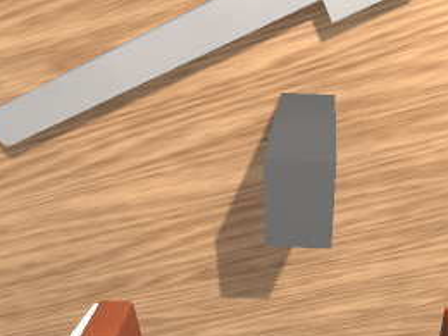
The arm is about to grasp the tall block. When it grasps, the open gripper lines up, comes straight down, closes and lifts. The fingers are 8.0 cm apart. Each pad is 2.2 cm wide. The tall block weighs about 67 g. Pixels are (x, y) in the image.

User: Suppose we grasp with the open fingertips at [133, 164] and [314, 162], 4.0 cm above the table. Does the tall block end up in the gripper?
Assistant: No
